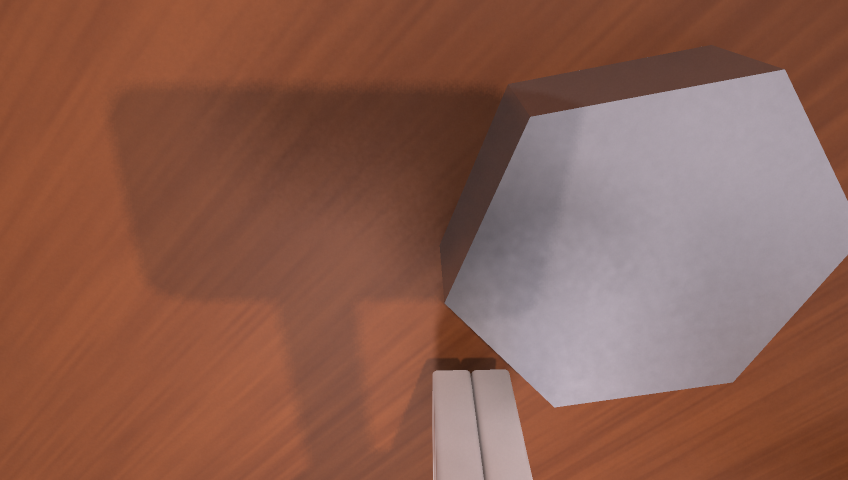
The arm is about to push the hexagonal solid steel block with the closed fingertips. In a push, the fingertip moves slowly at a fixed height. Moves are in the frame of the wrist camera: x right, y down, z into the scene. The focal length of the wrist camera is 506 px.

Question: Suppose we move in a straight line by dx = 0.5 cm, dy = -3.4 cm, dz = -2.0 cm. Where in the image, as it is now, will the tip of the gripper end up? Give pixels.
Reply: [508, 242]

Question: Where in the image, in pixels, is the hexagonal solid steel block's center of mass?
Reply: [626, 241]

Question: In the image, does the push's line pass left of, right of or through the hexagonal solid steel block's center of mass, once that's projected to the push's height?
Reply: Left of it

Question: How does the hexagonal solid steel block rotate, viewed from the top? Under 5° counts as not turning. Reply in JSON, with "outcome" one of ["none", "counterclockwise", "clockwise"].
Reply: {"outcome": "clockwise"}

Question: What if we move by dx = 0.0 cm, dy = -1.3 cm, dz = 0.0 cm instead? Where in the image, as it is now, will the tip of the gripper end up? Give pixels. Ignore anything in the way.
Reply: [468, 345]
